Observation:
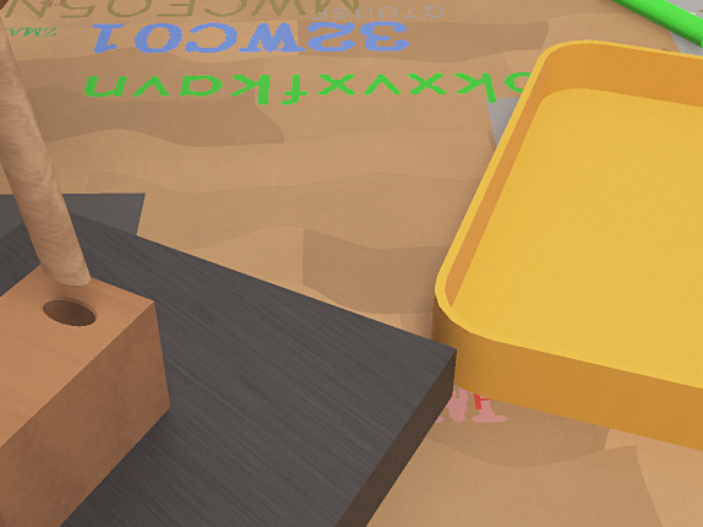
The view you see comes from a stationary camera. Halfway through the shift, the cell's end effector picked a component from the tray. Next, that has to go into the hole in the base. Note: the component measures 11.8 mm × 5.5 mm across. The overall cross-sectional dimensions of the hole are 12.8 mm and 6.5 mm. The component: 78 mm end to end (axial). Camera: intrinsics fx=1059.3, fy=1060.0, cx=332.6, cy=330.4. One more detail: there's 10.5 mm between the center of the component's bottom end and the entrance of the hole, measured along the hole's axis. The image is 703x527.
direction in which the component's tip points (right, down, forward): [0.07, 0.66, 0.75]
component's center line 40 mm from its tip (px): (6, 109)
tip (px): (66, 273)
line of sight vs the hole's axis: 51.0°
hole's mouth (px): (68, 311)
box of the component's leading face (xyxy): [42, 260, 90, 286]
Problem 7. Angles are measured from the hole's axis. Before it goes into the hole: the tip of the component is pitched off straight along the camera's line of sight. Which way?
Away from the lens
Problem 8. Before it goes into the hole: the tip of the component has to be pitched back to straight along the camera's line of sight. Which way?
Toward the lens
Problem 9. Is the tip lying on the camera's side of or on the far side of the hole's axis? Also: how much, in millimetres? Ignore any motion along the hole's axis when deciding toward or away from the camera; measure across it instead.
camera's side, 1.2 mm
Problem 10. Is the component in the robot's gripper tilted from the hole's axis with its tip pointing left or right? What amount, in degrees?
right, 5.7°
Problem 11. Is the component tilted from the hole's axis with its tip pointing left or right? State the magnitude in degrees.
right, 5.7°
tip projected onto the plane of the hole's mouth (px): (75, 313)
